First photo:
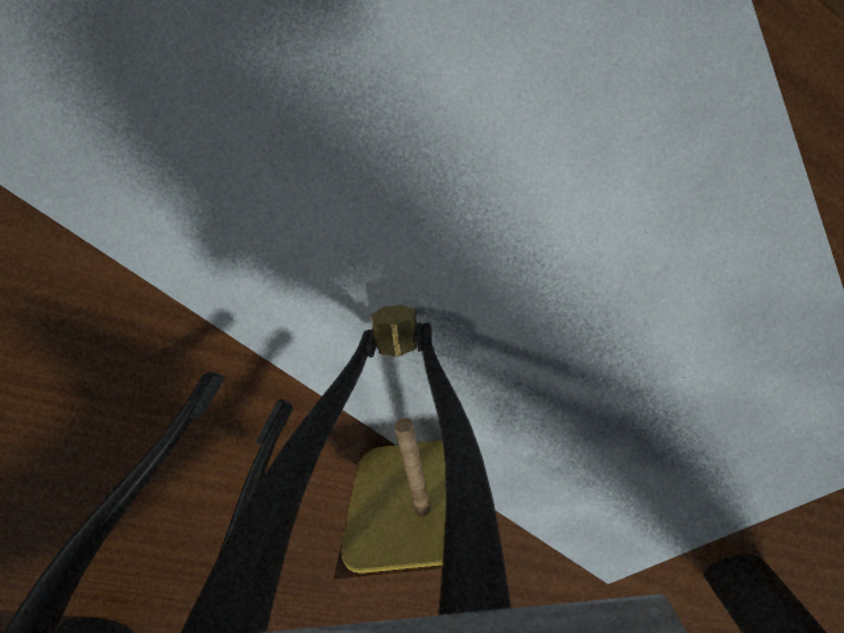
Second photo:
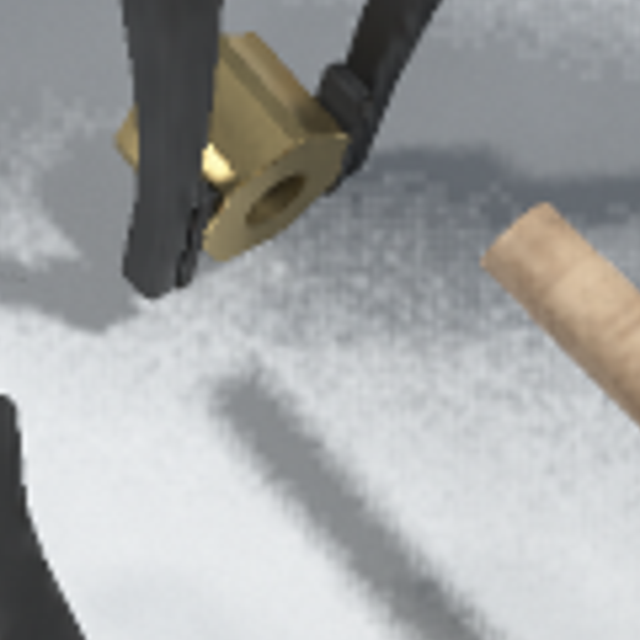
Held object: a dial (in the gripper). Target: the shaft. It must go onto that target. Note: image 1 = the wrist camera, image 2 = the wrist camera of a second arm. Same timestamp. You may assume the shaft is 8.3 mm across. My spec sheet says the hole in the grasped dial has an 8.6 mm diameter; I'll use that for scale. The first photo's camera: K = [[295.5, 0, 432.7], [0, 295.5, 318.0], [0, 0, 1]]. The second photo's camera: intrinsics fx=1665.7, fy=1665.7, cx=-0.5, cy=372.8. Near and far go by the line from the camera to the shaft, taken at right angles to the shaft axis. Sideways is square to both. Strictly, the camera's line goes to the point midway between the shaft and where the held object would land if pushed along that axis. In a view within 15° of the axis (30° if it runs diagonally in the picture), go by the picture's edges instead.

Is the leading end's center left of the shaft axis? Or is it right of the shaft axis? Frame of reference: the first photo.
right
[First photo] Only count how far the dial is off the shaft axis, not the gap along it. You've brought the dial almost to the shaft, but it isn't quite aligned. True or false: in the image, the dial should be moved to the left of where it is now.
True
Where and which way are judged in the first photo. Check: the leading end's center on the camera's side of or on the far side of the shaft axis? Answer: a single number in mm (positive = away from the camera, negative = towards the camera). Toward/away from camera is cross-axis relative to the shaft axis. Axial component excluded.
25.6
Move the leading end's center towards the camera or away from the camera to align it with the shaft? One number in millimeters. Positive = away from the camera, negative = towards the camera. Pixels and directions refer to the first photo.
-25.6
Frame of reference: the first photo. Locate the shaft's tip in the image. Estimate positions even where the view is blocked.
[403, 424]
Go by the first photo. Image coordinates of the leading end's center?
[397, 344]
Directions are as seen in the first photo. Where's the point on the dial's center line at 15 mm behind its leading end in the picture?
[393, 317]
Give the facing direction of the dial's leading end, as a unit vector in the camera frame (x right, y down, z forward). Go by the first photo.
[0.06, 0.89, 0.45]
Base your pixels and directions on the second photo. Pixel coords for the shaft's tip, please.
[514, 235]
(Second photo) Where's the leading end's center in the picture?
[275, 200]
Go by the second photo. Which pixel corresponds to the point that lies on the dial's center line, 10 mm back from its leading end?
[222, 136]
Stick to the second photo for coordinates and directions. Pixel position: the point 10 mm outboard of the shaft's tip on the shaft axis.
[440, 160]
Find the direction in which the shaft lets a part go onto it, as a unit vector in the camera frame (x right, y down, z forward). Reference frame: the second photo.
[0.59, 0.73, -0.34]
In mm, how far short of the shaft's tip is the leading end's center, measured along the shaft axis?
25.4 mm
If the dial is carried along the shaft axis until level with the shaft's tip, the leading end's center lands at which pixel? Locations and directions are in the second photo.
[431, 366]
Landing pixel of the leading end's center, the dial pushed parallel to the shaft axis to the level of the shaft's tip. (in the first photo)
[405, 386]
